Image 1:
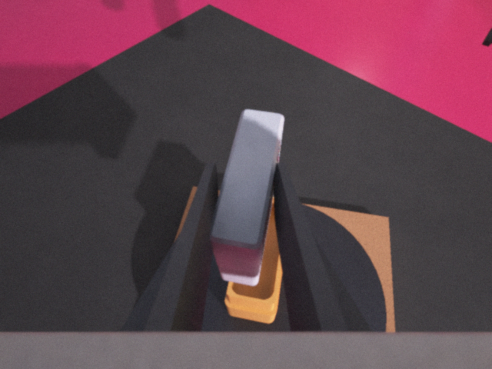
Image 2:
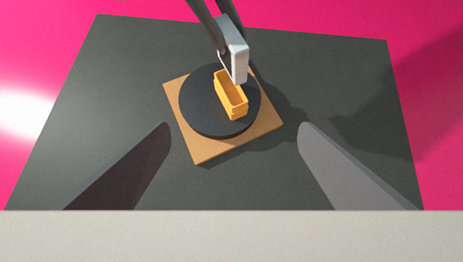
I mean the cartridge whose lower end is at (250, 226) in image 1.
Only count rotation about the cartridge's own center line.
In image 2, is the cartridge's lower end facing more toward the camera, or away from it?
Away
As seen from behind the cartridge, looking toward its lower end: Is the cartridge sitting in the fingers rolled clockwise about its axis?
Yes
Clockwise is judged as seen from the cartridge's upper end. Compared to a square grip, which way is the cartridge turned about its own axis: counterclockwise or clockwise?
Clockwise
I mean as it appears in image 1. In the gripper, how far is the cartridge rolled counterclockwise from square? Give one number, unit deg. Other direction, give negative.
-11
